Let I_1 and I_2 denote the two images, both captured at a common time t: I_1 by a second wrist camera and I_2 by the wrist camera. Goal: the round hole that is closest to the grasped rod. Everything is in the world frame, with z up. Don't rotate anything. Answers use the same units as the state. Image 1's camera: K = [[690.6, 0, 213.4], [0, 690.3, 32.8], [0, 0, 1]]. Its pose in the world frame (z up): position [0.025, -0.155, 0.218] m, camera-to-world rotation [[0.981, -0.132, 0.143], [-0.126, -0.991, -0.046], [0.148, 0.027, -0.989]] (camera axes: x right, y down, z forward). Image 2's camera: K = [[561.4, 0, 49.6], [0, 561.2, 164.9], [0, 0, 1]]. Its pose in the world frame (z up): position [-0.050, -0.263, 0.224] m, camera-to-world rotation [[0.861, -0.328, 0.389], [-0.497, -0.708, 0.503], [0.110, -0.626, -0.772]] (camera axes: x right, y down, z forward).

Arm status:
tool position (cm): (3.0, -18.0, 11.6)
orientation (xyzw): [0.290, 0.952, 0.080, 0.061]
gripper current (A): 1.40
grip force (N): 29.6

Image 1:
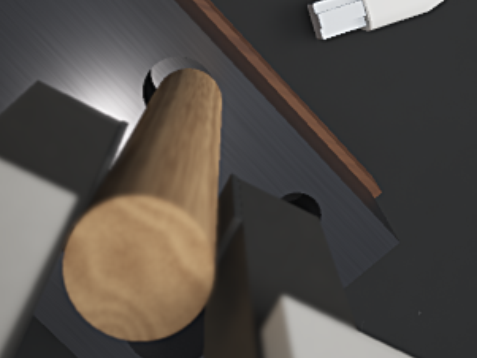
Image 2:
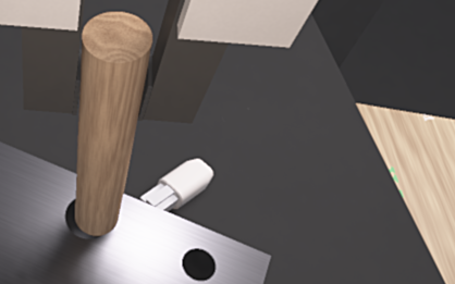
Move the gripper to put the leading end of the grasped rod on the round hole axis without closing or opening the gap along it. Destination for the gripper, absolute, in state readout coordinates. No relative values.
(2.8, -17.8, 11.6)
